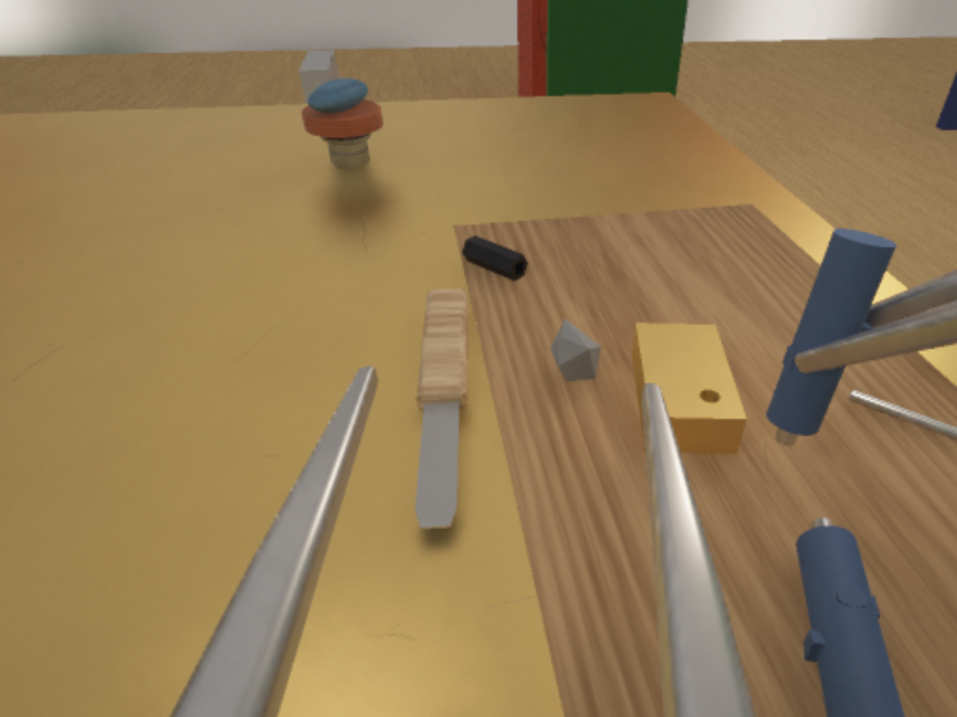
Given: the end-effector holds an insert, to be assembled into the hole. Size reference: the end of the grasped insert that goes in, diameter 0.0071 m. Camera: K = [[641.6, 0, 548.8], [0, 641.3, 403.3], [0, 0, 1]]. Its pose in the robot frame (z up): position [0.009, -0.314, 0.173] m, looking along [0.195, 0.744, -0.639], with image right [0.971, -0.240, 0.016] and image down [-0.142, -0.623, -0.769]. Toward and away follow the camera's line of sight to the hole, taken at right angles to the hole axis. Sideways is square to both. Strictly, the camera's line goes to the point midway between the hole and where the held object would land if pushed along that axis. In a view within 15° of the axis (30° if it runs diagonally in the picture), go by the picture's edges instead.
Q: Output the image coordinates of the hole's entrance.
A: (709, 396)

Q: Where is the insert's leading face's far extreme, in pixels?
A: (785, 435)

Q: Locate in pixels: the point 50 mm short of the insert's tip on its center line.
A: (836, 309)

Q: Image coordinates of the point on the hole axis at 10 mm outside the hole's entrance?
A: (714, 375)

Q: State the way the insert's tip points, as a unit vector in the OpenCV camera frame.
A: [-0.14, 0.86, 0.49]

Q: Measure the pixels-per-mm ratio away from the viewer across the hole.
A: 1.6

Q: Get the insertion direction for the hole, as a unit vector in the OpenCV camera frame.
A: [-0.02, 0.77, 0.64]

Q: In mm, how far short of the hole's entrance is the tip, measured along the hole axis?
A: 0.9 mm

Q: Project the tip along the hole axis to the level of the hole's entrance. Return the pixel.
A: (784, 442)

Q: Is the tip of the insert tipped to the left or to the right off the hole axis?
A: left

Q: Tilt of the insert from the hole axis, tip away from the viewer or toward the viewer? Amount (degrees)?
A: toward, 11.8 degrees

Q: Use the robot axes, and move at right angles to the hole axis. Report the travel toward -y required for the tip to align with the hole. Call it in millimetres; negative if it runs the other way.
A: -30.1

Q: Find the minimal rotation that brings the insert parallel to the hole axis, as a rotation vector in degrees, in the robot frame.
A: [8, -10, 0]

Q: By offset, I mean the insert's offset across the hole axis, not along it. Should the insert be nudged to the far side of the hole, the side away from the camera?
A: Yes

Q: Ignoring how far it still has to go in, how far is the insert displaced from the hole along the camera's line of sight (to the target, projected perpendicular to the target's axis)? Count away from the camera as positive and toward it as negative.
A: -15.4 mm

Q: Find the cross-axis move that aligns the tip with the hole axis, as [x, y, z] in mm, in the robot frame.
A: [-14.7, 30.1, 0.0]

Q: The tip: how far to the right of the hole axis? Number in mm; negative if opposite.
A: 29.7

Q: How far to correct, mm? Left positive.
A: 29.7 mm

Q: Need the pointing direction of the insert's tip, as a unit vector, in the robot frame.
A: [-0.17, -0.13, -0.98]

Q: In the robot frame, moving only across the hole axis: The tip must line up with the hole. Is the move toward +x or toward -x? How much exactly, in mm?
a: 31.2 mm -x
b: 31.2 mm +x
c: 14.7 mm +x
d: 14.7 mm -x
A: d
